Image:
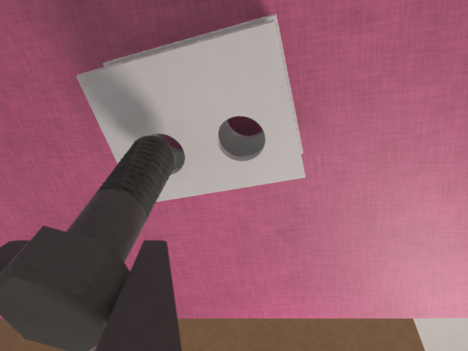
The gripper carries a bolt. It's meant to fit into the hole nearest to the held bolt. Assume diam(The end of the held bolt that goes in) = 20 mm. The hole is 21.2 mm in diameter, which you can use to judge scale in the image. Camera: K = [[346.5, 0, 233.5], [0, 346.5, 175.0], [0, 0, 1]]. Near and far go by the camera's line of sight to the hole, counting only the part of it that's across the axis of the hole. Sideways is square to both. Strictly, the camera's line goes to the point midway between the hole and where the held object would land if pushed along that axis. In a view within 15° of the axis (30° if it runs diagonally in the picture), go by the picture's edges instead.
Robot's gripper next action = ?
Tilt the bolt's rear end 2.6° to the left and 4.0° toward the viewer, pivoting on its leading end. Move the bolt 2.8 mm to the right and 3.7 mm away from the viewer. Then guide it straight in.

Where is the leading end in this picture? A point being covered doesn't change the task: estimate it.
(154, 154)

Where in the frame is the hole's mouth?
(162, 155)

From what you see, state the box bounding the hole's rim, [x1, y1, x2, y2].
[140, 133, 184, 175]

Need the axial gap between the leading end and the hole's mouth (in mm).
9.2

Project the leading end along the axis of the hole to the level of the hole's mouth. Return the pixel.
(161, 145)

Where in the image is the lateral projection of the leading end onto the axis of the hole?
(155, 164)

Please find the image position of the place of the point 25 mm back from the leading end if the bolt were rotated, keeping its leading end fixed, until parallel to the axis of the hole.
(132, 184)
